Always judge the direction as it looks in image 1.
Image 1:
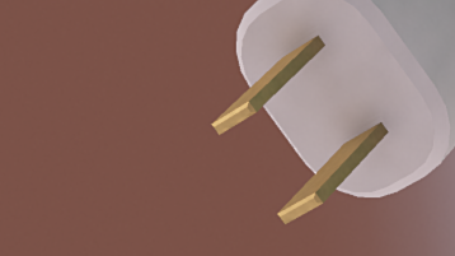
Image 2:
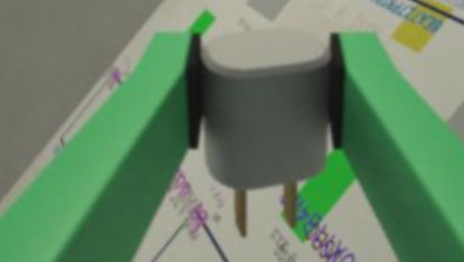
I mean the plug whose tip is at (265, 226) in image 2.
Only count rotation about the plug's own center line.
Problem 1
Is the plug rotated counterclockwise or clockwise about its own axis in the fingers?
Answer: clockwise
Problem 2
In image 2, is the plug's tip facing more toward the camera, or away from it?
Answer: away
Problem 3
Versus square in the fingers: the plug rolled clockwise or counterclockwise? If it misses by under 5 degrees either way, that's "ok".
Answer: clockwise
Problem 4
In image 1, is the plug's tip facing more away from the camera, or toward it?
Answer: toward
